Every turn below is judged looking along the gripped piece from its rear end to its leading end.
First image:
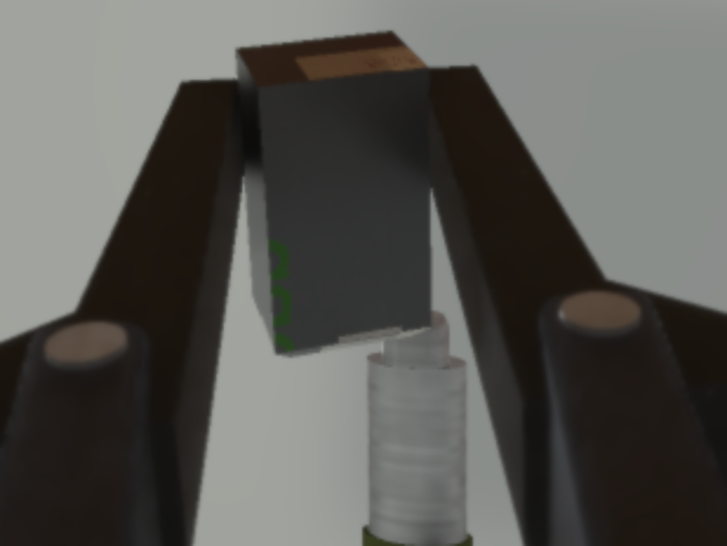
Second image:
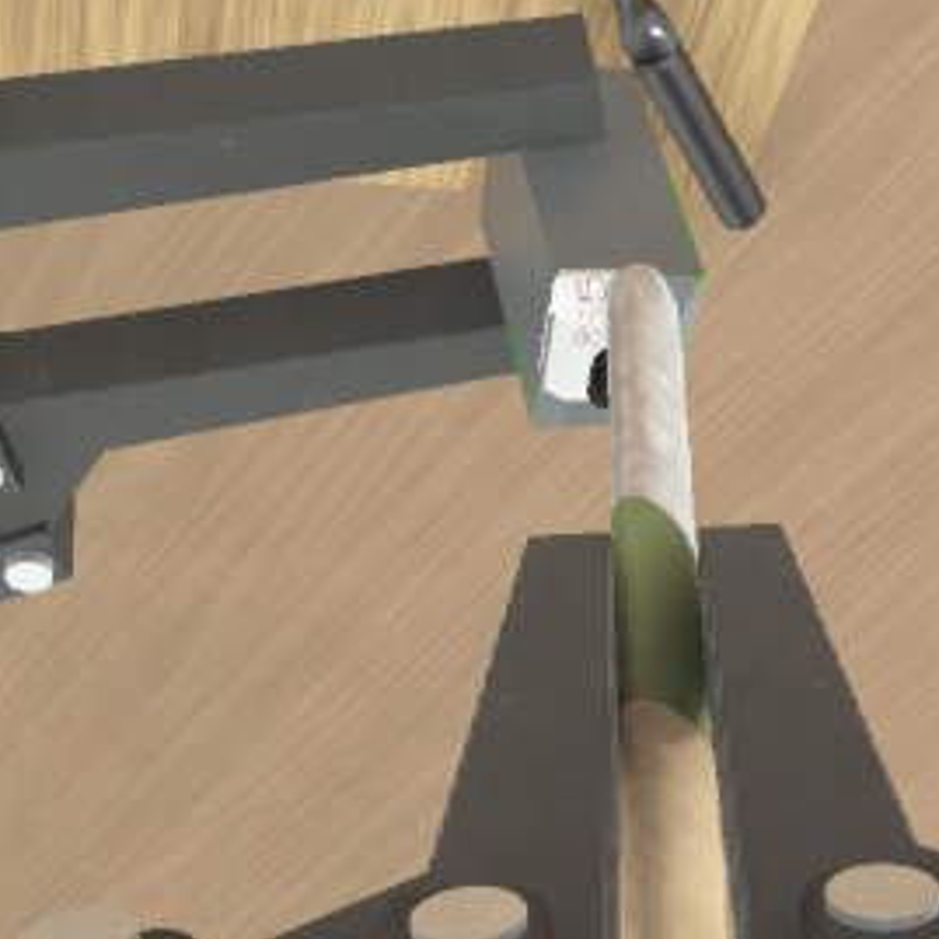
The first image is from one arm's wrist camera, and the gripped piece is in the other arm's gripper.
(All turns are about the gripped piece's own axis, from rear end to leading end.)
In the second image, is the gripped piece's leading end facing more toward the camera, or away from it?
Away

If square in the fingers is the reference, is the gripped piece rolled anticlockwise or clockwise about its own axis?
Anticlockwise
